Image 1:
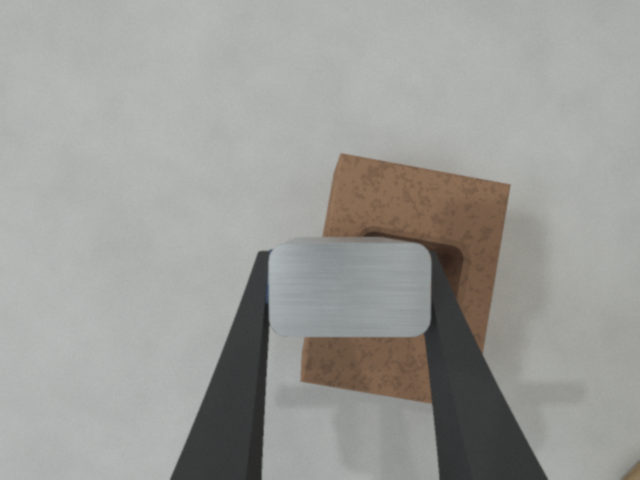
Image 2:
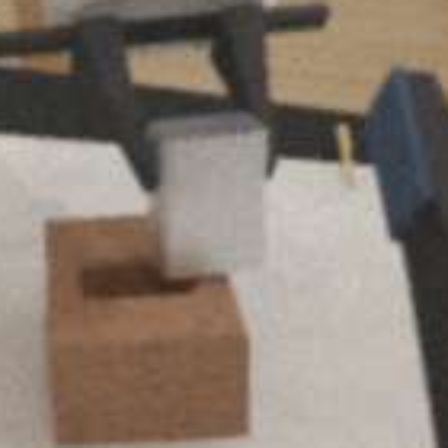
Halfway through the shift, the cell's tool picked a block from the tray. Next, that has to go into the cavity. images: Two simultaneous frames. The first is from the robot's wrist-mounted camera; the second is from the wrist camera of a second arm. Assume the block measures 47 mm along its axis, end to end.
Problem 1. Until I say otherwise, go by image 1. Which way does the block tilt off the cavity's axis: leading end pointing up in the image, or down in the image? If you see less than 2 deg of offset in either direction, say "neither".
up
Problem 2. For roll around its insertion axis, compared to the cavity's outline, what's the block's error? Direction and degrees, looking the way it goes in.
Counterclockwise 10.1°
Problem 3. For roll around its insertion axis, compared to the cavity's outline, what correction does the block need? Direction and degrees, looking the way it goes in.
Clockwise 10.1°
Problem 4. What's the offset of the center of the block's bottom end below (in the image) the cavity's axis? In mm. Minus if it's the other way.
-0.8
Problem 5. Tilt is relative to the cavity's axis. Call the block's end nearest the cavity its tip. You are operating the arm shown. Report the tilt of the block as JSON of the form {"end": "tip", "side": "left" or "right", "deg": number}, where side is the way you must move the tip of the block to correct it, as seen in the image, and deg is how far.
{"end": "tip", "side": "left", "deg": 1.8}
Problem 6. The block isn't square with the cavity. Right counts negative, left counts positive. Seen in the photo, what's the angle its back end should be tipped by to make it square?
-1.8°
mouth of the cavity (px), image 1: (410, 269)
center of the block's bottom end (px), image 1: (339, 268)
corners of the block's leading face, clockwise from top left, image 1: (286, 237), (392, 237), (392, 298), (286, 298)
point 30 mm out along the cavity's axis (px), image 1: (439, 276)
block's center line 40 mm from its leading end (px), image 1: (347, 285)
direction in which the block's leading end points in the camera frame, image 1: [0.00, -0.03, 1.00]
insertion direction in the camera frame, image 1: [-0.03, 0.02, 1.00]
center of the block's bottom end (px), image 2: (206, 259)
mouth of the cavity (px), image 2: (135, 276)
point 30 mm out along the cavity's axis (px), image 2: (131, 194)
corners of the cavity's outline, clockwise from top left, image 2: (79, 262), (186, 255), (195, 290), (82, 297)
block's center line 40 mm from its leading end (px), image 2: (206, 147)
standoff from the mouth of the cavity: 2.5 mm
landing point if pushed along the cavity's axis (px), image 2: (207, 266)
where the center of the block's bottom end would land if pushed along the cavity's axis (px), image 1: (338, 267)
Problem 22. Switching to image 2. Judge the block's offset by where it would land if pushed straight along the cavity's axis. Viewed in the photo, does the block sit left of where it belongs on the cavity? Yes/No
No
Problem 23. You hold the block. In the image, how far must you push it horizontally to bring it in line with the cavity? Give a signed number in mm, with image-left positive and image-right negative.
+23.6 mm
